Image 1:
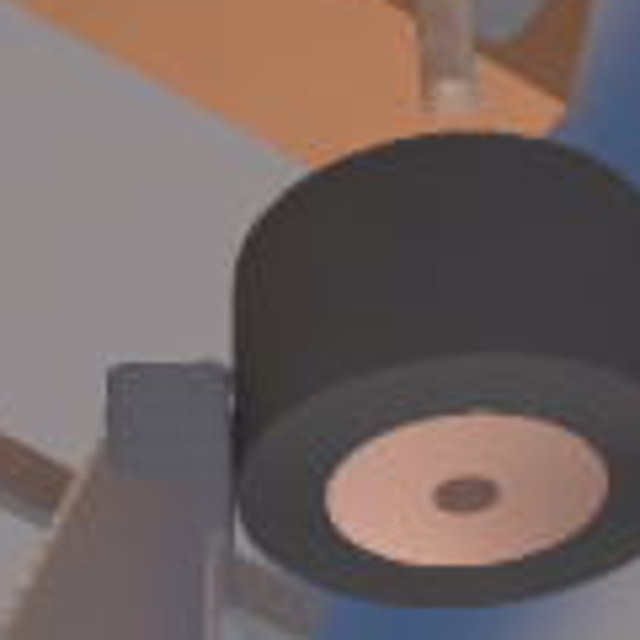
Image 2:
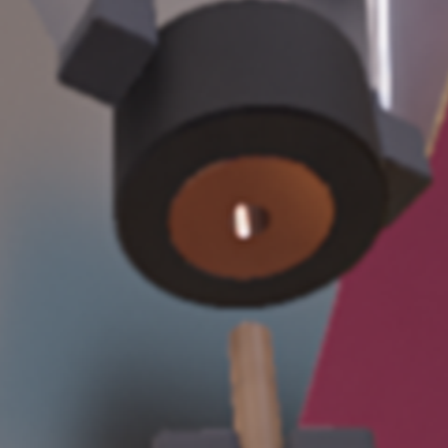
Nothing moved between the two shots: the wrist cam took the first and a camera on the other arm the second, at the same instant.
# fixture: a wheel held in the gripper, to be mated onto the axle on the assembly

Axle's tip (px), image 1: (451, 107)
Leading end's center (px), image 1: (446, 275)
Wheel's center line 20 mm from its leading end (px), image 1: (465, 484)
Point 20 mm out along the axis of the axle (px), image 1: (468, 288)
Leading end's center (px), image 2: (250, 220)
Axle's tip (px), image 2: (248, 331)
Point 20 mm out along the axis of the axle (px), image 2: (237, 209)
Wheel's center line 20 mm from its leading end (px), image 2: (240, 115)
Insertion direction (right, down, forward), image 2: [0.01, 0.82, -0.57]
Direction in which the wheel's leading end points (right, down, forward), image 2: [0.01, 0.82, -0.57]
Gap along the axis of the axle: 18.8 mm
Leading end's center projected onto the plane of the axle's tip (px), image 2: (262, 334)
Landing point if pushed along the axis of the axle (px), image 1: (431, 106)
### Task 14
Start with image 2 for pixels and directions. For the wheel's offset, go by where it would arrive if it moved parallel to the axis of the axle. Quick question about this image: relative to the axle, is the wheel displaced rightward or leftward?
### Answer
It's displaced rightward.
